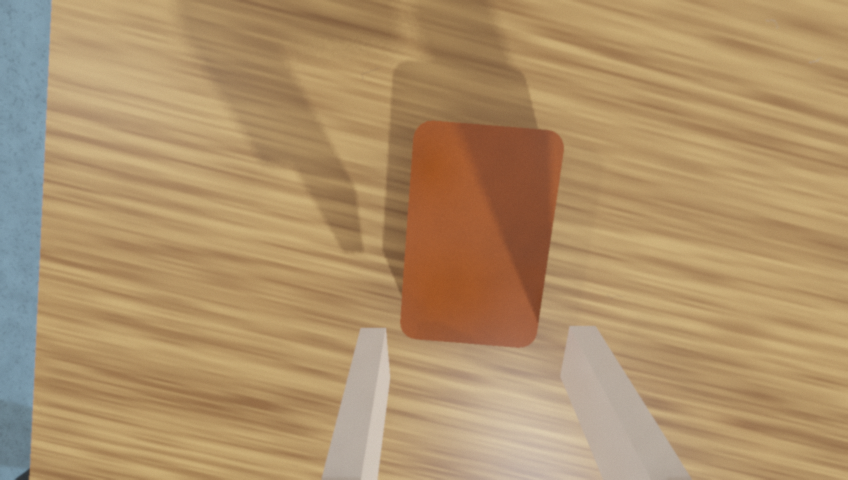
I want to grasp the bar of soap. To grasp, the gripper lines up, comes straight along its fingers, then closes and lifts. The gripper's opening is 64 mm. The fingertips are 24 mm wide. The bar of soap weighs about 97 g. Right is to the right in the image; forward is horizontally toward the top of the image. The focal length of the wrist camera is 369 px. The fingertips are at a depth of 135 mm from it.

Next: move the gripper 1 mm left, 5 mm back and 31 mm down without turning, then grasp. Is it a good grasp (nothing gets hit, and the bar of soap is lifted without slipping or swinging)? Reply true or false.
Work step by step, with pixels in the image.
Open fingertips: (395, 329) and (537, 327)
Their height above the table: 10 mm
Way in: clear.
The fingers overlap it by 15 mm from their tips.
Width at the pads: 55 mm
Once gripped, the pads press on it head-on.
Weight: about 97 g
Center of mass: (474, 234)
The pads can hold that.
Answer: true

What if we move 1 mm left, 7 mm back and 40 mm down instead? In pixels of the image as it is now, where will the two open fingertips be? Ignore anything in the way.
(395, 324) and (530, 322)

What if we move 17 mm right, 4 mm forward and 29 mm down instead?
(435, 312) and (580, 310)

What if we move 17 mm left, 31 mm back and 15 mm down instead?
(353, 402) and (504, 401)
